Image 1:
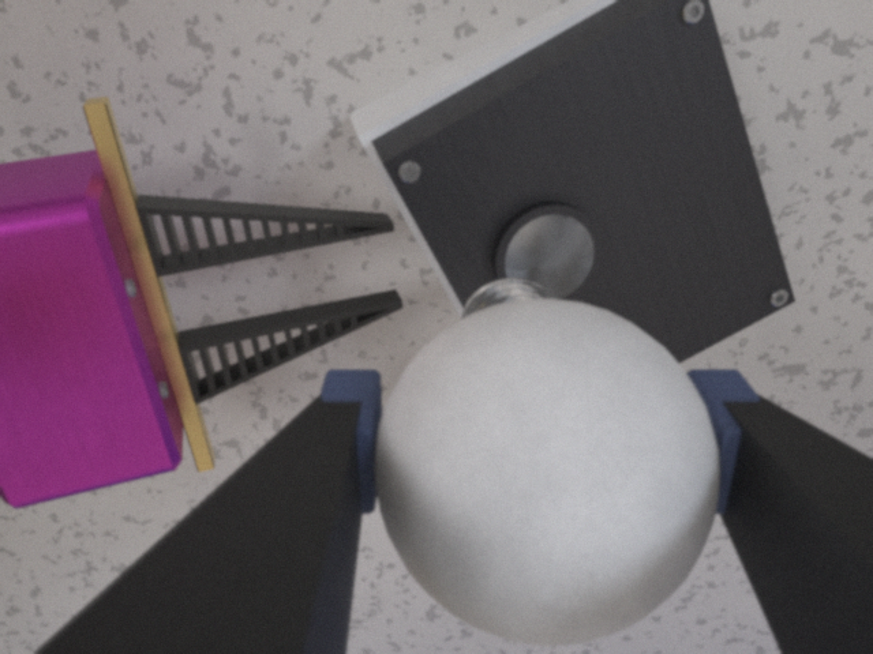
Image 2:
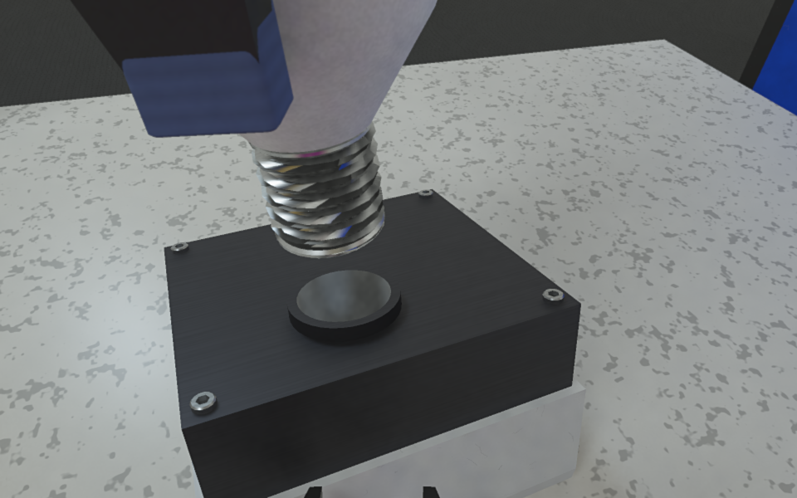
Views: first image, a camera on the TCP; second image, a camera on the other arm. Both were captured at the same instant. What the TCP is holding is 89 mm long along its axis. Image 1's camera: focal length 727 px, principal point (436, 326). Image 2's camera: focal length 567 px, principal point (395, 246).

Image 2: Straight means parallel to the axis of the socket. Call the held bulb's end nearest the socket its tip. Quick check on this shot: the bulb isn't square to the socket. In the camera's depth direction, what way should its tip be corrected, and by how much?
Toward the camera, 10°
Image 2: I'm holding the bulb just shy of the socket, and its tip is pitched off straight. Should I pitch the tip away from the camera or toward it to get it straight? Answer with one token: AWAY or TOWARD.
TOWARD
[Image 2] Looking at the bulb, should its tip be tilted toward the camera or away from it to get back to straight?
toward
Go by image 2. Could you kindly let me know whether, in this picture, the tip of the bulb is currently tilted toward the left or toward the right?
The tip is tilted toward the right.
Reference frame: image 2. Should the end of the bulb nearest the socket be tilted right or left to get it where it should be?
left
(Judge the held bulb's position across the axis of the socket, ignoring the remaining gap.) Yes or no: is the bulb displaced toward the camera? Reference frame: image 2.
Yes
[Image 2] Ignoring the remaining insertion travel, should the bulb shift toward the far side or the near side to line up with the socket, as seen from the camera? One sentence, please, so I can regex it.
It should shift toward the far side.
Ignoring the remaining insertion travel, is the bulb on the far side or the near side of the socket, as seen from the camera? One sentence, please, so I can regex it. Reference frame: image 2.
It is on the near side.
